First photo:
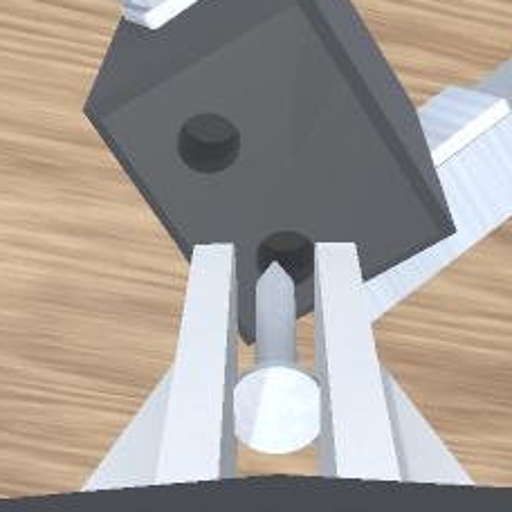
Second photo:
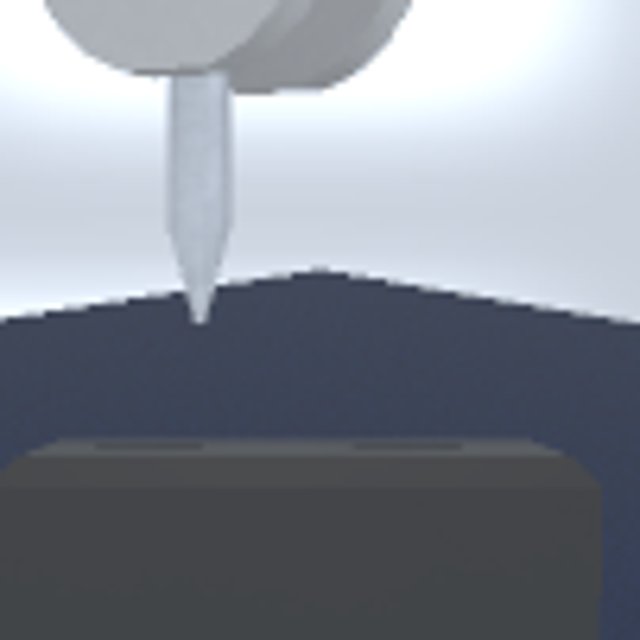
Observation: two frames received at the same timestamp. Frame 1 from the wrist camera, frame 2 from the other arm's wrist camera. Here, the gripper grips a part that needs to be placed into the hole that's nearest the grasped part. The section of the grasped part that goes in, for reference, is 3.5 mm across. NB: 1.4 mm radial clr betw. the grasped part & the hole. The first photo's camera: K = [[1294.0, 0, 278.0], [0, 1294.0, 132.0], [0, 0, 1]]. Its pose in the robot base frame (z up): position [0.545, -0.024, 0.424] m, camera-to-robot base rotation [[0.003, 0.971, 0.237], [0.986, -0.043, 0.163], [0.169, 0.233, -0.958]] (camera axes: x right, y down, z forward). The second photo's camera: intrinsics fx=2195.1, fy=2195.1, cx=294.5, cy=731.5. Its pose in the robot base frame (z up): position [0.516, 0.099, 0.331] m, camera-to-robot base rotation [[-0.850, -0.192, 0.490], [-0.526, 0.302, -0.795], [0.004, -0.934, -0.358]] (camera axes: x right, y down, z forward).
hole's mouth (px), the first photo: (286, 259)
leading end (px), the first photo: (274, 263)
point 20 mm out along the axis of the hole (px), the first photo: (289, 357)
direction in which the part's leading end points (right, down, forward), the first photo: [-0.01, -0.34, 0.94]
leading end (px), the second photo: (200, 324)
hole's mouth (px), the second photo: (149, 444)
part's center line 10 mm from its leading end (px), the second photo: (198, 142)
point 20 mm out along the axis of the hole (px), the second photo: (145, 83)
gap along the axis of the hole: 6.8 mm
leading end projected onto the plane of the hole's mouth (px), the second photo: (200, 444)
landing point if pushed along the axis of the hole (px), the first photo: (274, 234)
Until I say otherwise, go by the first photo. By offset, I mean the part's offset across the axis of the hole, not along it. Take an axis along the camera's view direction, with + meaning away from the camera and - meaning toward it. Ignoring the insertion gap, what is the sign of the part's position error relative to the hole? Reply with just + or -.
-
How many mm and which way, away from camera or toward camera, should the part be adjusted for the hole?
2.7 mm away from the camera.
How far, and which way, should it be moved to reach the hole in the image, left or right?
1.1 mm right
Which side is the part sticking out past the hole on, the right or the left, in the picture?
left
